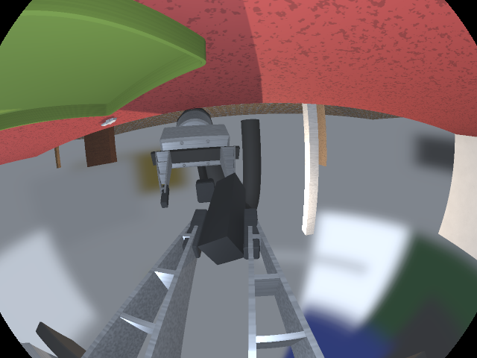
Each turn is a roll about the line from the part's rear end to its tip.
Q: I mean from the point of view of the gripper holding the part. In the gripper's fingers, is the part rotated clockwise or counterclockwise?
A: counterclockwise
